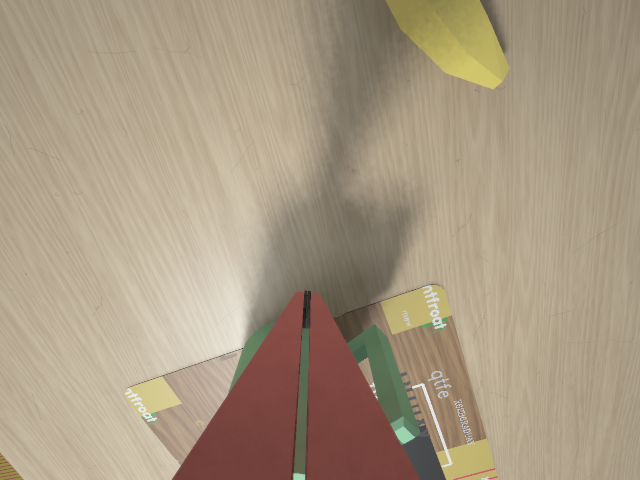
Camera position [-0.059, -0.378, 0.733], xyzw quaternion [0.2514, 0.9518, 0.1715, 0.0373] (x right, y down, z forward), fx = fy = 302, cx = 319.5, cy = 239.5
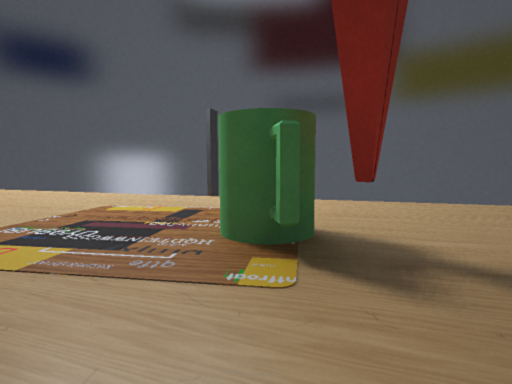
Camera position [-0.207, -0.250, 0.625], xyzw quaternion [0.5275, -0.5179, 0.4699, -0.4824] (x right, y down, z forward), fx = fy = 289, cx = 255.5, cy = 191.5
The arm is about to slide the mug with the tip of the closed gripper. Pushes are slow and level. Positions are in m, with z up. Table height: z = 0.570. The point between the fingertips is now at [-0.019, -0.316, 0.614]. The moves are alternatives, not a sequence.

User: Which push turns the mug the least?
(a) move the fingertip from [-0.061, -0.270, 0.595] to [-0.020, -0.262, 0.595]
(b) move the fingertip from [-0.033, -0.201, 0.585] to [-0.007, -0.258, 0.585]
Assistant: (a)

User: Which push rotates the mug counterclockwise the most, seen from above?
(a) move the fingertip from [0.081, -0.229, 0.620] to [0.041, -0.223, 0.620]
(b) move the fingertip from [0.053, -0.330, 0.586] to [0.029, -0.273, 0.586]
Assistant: (a)

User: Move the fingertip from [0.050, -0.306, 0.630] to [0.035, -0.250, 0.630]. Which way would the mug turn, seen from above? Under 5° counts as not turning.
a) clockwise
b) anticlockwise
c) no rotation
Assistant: b

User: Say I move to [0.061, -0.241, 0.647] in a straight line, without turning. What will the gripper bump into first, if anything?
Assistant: The mug

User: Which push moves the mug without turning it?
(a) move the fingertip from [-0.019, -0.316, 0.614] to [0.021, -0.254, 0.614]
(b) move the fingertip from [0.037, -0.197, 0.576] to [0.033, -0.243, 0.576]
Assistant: (a)
